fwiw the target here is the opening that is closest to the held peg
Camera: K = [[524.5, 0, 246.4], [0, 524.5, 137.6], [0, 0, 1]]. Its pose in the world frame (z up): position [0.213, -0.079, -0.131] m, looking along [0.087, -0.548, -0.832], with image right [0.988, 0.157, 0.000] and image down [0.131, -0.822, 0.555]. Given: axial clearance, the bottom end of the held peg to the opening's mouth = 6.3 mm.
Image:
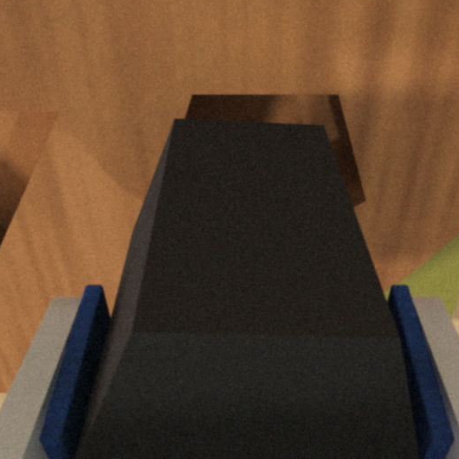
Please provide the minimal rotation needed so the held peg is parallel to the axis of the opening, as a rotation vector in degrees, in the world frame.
[6, -1, 0]
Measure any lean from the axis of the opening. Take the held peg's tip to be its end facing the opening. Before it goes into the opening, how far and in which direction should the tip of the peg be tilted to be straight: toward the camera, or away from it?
5° toward the camera
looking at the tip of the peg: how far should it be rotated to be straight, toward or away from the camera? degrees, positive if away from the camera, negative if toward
-5°
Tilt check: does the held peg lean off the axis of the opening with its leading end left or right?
Left
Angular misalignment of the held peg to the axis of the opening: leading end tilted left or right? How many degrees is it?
2° left
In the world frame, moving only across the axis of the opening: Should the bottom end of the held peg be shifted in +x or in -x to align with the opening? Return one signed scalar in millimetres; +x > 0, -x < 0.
3.3
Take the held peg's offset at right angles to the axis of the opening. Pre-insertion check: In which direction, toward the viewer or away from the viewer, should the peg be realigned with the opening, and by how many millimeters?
Toward the viewer, 2.2 mm
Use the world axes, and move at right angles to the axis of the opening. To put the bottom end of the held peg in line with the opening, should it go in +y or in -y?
+y
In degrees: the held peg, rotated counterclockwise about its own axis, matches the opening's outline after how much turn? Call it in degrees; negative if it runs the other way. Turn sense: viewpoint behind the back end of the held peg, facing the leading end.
4
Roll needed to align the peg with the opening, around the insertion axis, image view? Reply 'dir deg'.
ccw 4
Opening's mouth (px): (263, 174)
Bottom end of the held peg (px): (243, 206)
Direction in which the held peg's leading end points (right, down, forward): [-0.03, -0.47, 0.88]
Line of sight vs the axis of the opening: 38°
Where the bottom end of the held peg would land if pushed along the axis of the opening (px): (243, 184)
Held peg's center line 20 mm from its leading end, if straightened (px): (242, 296)
